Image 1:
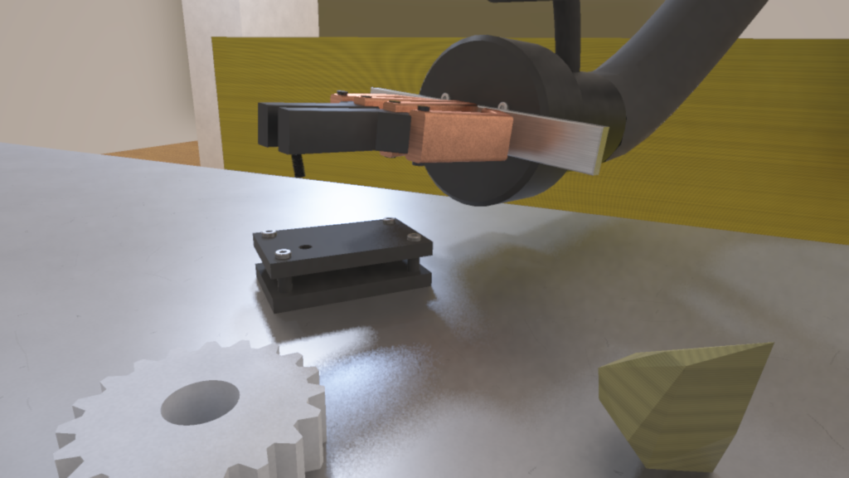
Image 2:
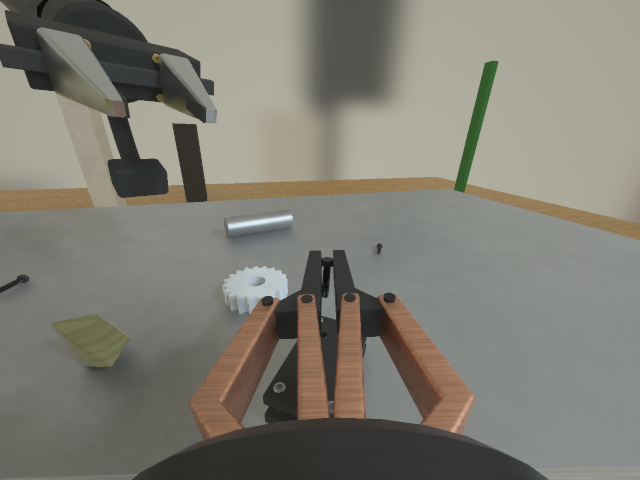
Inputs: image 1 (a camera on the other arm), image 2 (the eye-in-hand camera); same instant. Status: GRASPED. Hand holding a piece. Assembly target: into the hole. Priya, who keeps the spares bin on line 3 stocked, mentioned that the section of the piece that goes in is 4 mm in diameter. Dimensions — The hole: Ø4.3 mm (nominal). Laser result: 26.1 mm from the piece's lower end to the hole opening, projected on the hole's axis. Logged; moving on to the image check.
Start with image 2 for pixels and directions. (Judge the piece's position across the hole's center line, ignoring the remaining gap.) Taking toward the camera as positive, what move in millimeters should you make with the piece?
1 mm
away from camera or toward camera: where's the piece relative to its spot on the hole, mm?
away from camera, 1 mm
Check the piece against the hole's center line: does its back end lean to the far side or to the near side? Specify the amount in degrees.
7 degrees to the far side
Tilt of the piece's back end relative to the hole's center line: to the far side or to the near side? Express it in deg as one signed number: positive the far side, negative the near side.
7
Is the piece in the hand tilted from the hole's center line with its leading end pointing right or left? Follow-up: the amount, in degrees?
1 degree left
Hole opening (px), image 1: (305, 247)
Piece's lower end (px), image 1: (300, 176)
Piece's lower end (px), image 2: (324, 296)
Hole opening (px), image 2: (323, 333)
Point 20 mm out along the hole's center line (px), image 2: (324, 306)
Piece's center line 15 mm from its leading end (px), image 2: (326, 271)
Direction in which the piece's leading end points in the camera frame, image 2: [-0.06, 0.95, 0.31]
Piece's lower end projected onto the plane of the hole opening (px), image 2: (323, 332)
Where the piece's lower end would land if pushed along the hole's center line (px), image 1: (303, 247)
